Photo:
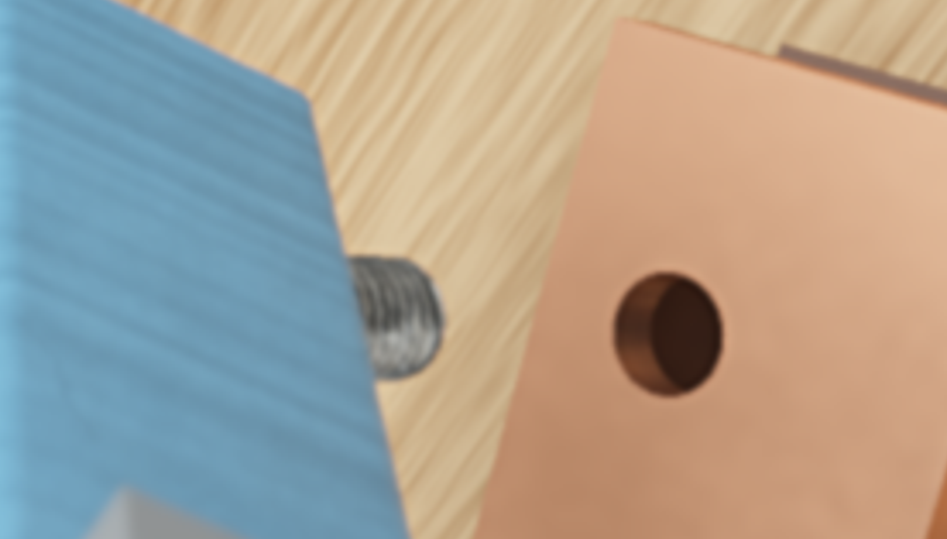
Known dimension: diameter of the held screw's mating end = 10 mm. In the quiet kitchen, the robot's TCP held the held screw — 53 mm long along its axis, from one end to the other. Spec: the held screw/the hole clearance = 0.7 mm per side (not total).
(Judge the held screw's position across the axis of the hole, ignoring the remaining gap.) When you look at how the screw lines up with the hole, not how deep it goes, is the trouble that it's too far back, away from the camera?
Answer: No

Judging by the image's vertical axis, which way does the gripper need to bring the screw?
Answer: Down

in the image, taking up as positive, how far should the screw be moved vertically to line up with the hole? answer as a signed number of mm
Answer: -1.1 mm

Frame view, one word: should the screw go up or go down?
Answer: down
